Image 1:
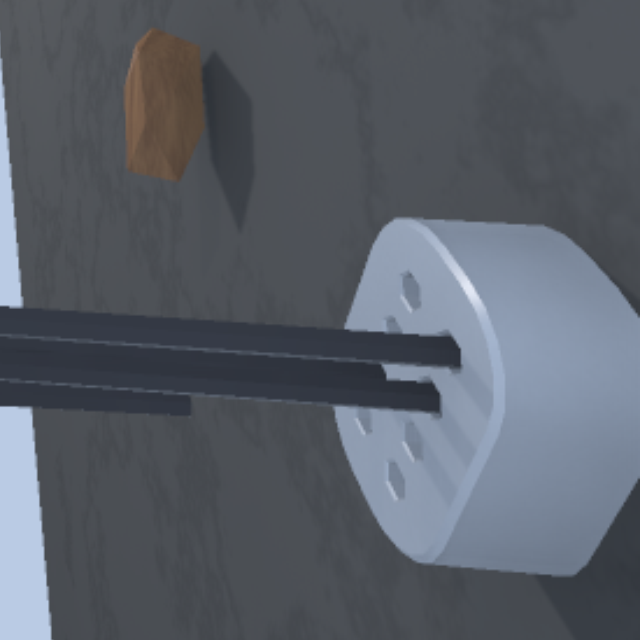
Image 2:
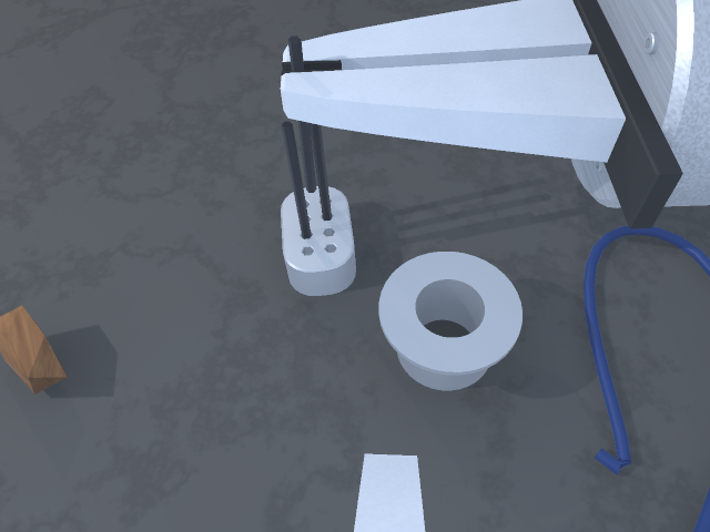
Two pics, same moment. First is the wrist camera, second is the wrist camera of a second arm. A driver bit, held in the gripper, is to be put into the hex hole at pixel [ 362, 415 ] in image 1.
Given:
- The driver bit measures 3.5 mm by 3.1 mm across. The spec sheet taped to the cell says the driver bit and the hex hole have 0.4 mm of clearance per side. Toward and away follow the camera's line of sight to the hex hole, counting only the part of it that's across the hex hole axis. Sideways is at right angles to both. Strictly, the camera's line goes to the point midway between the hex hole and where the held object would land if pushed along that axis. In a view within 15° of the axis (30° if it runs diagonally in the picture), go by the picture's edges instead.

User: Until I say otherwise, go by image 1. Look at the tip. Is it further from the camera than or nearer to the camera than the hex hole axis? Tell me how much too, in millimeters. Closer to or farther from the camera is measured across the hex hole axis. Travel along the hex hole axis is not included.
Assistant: Nearer, 7.5 mm
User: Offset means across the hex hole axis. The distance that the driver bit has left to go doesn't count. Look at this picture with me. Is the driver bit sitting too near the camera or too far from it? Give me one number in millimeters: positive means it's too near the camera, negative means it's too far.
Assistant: +7.5 mm
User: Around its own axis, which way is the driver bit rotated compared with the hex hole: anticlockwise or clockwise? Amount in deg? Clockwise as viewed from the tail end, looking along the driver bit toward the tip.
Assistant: Unclear from this view: somewhere between 16.0° clockwise and 15.0° anticlockwise. I'd look again from closer, or from another side.
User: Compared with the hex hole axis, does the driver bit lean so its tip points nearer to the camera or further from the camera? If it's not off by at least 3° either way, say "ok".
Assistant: ok
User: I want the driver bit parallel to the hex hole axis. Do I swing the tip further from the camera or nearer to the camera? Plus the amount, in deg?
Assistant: Nearer, 1.1°
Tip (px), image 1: (188, 402)
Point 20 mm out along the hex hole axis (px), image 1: (209, 404)
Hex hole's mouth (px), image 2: (307, 250)
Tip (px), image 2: (311, 189)
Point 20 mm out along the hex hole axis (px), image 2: (301, 214)
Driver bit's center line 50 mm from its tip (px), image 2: (297, 62)
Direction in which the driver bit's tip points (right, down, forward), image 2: [0.02, 0.60, 0.80]
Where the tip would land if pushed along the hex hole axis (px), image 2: (318, 236)
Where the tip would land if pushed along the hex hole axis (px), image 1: (391, 418)
